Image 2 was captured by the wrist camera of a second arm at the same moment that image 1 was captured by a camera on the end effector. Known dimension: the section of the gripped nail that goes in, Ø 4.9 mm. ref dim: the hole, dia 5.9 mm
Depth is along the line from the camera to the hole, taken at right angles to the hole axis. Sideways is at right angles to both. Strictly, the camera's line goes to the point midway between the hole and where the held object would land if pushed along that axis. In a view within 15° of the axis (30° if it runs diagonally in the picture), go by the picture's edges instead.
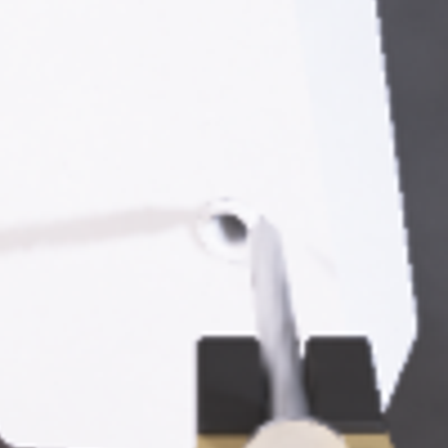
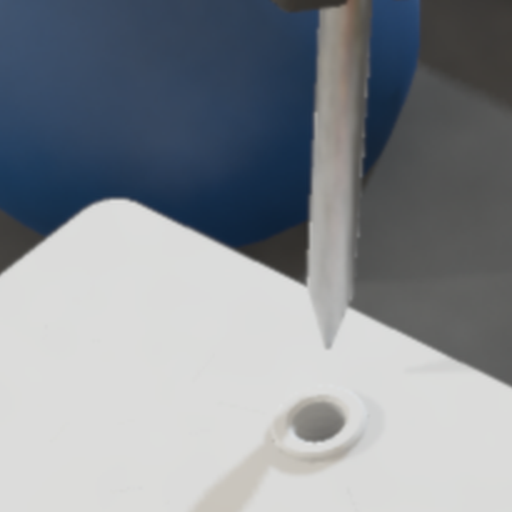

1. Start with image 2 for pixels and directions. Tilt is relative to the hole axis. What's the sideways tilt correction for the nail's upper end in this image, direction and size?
Left, 17°
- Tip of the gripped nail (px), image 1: (261, 217)
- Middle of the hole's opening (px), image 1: (228, 232)
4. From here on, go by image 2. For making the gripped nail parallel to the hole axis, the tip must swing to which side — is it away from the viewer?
Yes
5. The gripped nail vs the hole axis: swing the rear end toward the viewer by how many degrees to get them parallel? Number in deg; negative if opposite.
13
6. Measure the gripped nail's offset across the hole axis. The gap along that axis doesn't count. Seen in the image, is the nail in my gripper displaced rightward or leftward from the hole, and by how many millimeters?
Rightward, 3 mm
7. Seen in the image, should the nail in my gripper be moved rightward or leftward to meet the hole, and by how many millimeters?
Leftward, 3 mm
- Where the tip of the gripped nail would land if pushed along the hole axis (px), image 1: (267, 208)
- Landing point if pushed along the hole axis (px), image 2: (333, 365)
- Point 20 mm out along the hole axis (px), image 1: (179, 300)
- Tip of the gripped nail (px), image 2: (327, 348)
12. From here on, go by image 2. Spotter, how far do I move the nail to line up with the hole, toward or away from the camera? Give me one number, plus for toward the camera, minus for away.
+7 mm
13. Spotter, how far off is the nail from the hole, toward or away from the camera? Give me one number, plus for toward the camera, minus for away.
-7 mm
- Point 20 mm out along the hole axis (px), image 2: (274, 287)
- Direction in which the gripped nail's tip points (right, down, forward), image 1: [0.00, -0.47, 0.88]
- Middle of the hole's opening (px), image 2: (317, 418)
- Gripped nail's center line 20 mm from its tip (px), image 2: (336, 181)
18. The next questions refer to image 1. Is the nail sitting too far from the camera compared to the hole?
No
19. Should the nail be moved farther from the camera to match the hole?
Yes
